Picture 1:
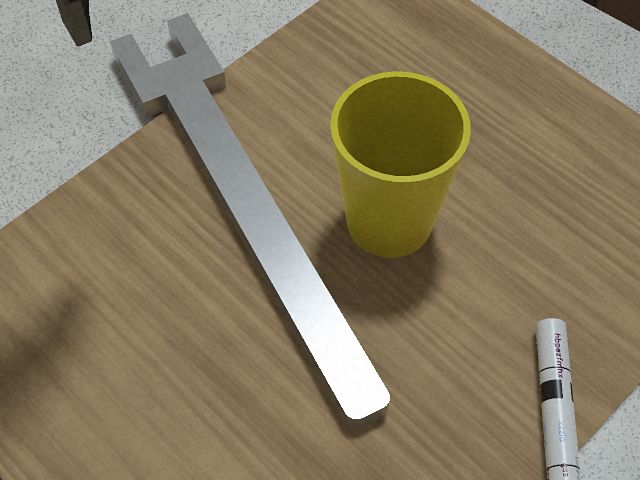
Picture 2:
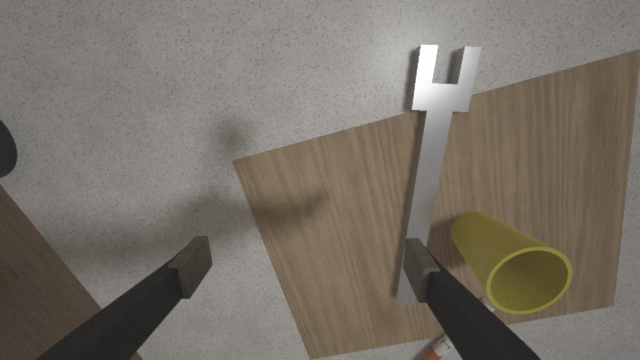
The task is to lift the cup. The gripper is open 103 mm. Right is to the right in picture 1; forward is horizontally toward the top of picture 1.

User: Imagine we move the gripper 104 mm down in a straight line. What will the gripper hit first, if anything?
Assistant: Nothing
